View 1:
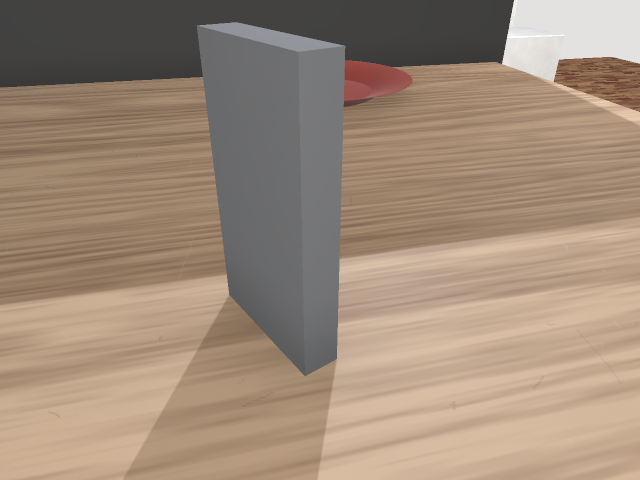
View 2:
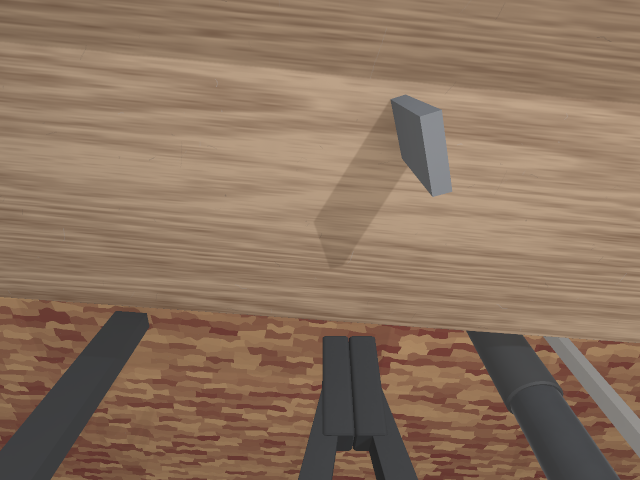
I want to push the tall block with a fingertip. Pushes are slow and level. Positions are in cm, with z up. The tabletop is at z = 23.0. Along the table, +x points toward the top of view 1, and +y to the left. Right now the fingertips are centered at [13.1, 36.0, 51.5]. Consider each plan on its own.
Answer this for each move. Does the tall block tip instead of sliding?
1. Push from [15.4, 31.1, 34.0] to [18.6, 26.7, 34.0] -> Yes
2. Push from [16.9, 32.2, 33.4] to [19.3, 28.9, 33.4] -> Yes
